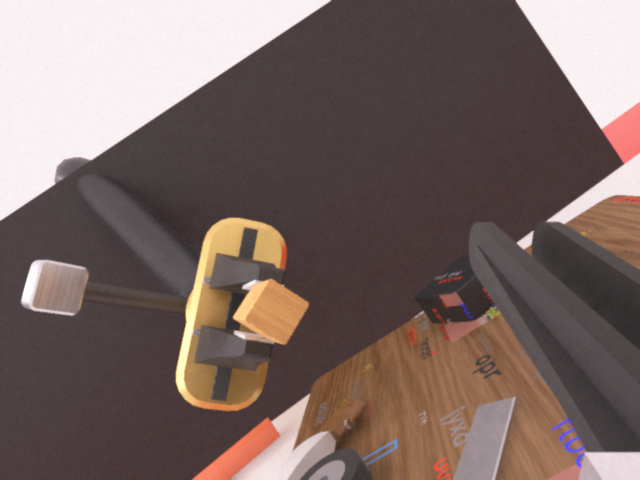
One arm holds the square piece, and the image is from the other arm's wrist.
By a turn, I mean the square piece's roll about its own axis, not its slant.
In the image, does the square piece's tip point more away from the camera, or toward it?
Toward

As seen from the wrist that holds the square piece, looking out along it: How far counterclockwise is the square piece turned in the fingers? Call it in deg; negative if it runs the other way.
22
